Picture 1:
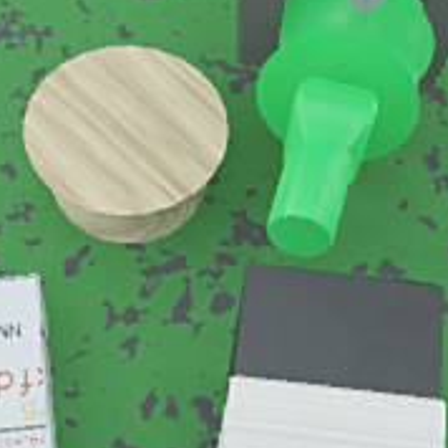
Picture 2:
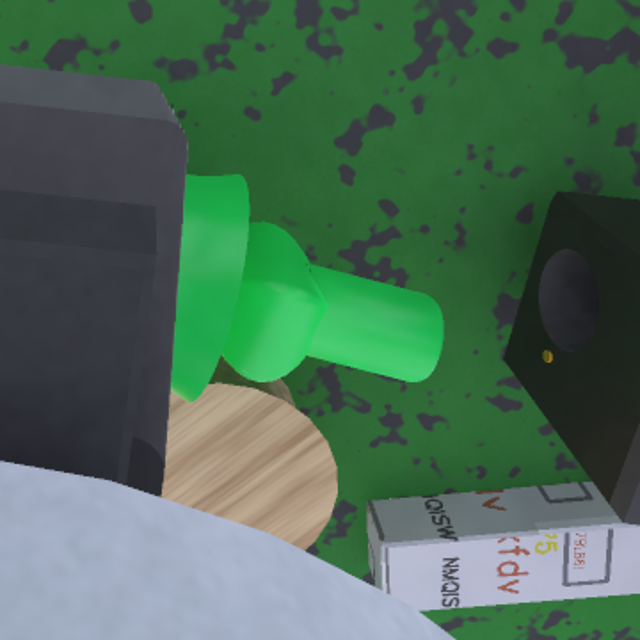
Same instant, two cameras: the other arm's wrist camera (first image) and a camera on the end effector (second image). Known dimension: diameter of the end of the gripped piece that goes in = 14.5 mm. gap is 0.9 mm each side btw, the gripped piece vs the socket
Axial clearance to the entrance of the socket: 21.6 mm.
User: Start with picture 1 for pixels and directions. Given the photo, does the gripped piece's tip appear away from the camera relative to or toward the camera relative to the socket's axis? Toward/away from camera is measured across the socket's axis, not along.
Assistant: toward

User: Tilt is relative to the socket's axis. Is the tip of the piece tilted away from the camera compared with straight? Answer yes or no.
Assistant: no

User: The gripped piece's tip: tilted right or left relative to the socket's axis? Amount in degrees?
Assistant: left, 9.1 degrees

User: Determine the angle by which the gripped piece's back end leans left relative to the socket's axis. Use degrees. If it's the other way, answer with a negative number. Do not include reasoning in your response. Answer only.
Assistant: -9.1
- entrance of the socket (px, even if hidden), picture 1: [340, 332]
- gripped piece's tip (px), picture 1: [299, 236]
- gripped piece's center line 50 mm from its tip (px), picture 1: [348, 59]
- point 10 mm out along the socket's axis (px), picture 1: [343, 289]
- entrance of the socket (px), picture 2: [566, 299]
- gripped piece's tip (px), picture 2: [421, 338]
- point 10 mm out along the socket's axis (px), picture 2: [506, 293]
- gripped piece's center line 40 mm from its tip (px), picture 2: [191, 278]
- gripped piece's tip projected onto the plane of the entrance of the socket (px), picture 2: [549, 352]
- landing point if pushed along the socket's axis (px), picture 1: [291, 327]

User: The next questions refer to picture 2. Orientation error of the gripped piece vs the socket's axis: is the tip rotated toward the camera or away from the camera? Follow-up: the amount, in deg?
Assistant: away, 4.3 degrees

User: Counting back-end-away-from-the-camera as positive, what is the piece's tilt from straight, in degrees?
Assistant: -4.3 degrees

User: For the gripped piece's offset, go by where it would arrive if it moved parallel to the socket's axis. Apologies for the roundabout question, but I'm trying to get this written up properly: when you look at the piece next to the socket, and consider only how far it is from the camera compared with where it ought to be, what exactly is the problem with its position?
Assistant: It's too far from the camera
